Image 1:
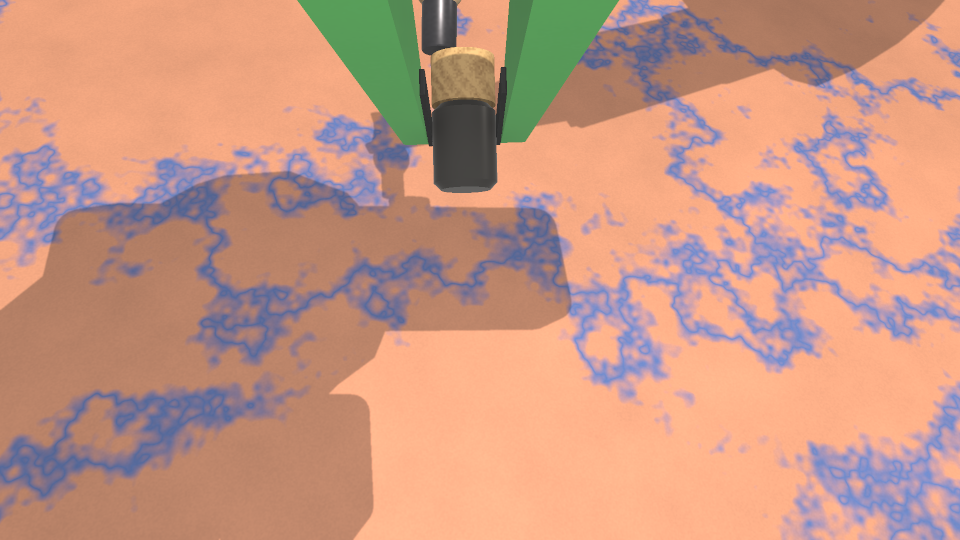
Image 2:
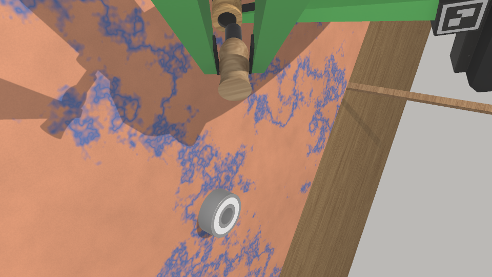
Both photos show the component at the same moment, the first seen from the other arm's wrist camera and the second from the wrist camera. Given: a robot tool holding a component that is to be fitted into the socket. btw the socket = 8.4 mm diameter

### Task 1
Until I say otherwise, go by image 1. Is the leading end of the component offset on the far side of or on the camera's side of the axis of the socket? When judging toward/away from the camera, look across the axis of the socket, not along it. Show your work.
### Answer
Image 1: leading end at [438, 51], socket at [462, 57]
Image 2: leading end at [233, 29], socket at [227, 20]
Let g be the gap along the axis, d the offset away from image 1's camera, and s the offset to the right in image 1
s ≈ -4.9 mm
In image 1 it looks 1.4 mm out along the axis: 0.95 g - 0.31 d - 0.01 s = 1.4
In image 2 it looks 2.7 mm across the axis (right is positive): -0.94 d - 0.33 s = 2.7
Solving: g = 1.0 mm, d = -1.2 mm
So: Camera's side

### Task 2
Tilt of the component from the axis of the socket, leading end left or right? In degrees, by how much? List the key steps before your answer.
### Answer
Leading end at [438, 51]
10 mm back along its center line: [439, 3]
If it were straight, that would be at [437, 3]
The difference has a component of 1.9 px right
At about 4.76 px/mm, that's 1.9 / 4.76 = 0.4 mm
Its rear end leans asin(0.4 / 10) = 2° that way, so its leading end points left
So: 2° left

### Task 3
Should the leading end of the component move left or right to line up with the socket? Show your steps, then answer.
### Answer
Leading end at [438, 51], socket at [462, 57]
Gap along the axis ≈ 1.0 mm
Pushed straight in, it lands at [439, 56]
Its miss has a component of 23.3 px left
Scale that way ≈ 4.74 px/mm
Offset = 23.3 / 4.74 = 4.9 mm
So: Right
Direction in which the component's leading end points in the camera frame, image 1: [-0.01, 1.00, 0.00]
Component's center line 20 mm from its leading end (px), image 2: [234, 60]
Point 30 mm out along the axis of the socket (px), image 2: [227, 71]
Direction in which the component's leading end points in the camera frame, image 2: [-0.04, -0.83, 0.56]
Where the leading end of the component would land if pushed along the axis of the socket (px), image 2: [233, 28]

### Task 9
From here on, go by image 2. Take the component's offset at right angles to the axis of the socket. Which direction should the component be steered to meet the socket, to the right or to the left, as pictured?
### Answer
It should be steered to the left.

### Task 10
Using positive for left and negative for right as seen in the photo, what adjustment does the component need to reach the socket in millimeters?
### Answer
+2.7 mm
